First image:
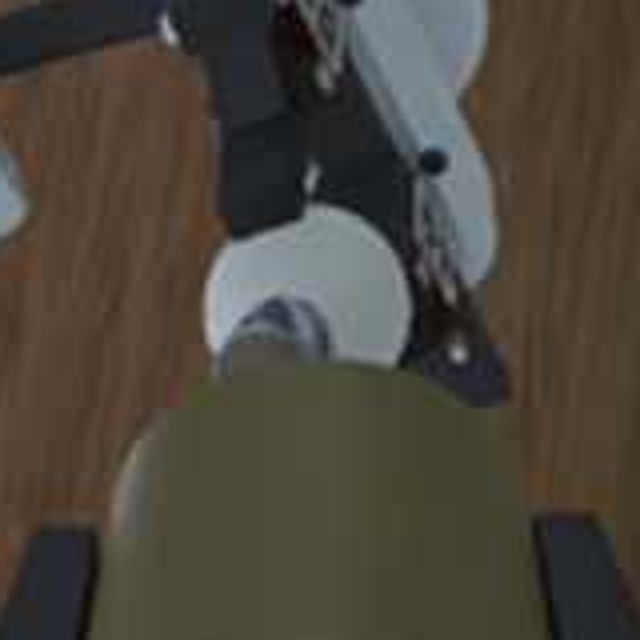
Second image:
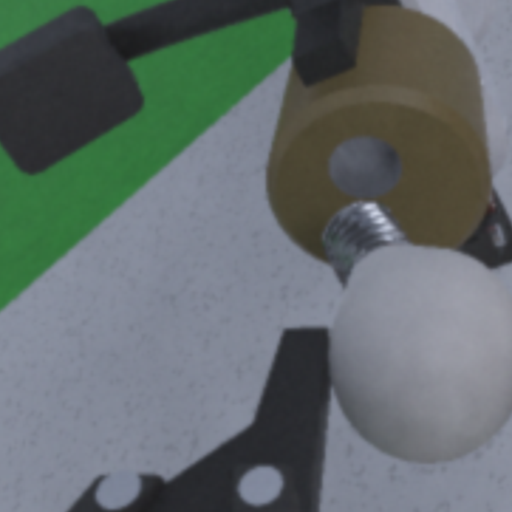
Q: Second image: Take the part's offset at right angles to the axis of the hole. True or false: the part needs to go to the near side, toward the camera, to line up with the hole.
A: False

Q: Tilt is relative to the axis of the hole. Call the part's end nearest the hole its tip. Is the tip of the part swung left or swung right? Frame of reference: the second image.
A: It's swung left.

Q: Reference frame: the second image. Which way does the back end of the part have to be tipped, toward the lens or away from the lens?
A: Away from the lens

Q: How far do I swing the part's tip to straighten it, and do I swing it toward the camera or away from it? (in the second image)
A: 3°, toward the camera

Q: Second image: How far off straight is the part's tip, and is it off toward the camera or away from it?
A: 3°, away from the camera
